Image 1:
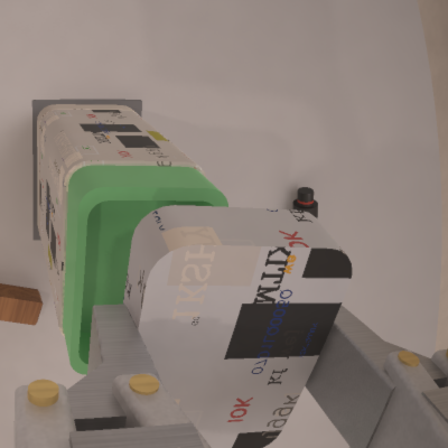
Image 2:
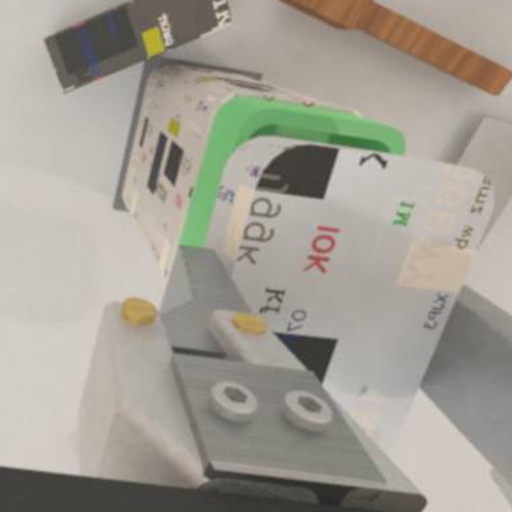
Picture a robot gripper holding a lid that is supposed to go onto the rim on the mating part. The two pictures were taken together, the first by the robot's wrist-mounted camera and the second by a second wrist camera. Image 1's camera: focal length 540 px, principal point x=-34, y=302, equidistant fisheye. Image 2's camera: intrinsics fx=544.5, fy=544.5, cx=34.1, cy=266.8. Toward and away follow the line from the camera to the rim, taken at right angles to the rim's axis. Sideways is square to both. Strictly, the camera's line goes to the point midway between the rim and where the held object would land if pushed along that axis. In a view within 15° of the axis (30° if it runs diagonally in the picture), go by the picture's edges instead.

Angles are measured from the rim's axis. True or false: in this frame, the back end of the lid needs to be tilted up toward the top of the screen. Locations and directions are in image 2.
False
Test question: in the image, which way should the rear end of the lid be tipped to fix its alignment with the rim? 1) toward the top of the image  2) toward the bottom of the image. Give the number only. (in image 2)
2
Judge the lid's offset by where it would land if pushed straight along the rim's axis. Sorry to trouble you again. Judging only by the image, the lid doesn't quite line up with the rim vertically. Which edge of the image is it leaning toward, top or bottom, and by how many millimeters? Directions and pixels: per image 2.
Bottom, 8 mm
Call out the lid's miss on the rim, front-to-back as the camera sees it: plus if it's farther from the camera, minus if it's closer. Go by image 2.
-5 mm
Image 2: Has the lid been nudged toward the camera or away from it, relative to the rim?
Toward it
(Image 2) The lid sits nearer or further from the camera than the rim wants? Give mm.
Nearer, 5 mm.
